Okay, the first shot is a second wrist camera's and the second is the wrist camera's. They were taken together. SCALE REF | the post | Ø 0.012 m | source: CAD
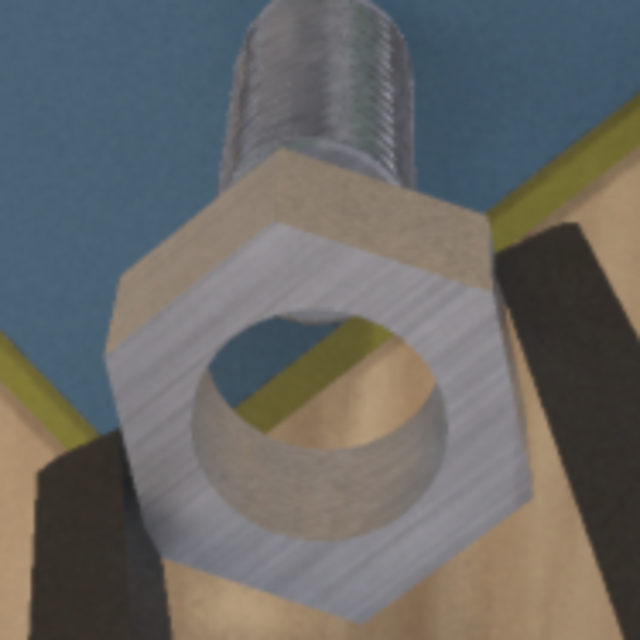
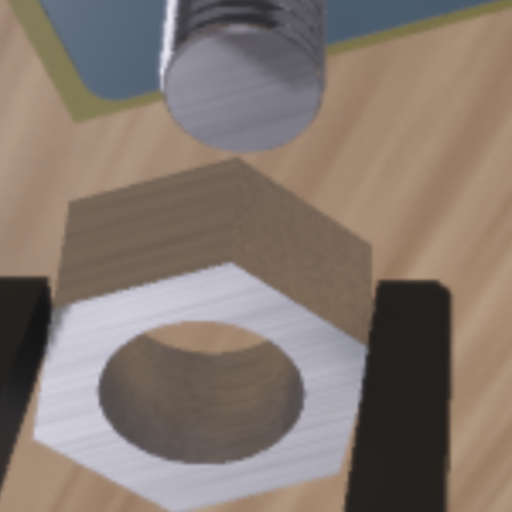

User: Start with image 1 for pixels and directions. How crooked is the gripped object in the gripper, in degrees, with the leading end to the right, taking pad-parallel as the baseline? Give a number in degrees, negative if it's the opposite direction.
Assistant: 5
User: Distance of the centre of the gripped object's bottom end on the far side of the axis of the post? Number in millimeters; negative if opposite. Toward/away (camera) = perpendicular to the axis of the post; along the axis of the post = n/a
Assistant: -1.7
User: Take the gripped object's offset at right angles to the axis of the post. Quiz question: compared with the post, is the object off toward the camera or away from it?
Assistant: Toward it
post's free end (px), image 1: (314, 234)
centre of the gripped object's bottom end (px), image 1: (322, 340)
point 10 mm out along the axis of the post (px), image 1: (310, 302)
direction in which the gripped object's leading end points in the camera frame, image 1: [0.13, -0.31, 0.94]
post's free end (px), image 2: (242, 93)
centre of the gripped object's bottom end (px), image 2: (209, 283)
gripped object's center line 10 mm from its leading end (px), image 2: (202, 392)
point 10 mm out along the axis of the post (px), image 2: (236, 182)
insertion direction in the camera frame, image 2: [-0.09, -0.65, 0.76]
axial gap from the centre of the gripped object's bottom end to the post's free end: 18.9 mm
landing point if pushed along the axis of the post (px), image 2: (223, 107)
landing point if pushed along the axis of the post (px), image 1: (329, 208)
